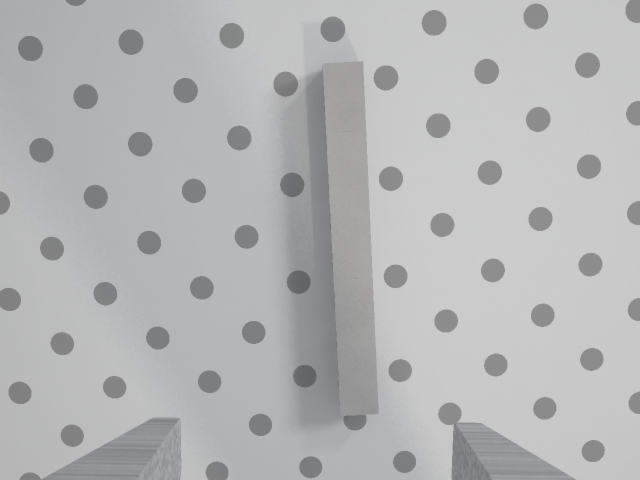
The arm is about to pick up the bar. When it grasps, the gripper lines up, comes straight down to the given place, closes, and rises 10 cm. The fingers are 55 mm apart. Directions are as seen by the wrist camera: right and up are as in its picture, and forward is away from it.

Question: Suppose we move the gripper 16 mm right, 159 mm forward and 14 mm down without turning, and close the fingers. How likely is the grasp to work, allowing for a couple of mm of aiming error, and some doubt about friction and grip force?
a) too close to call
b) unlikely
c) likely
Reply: c
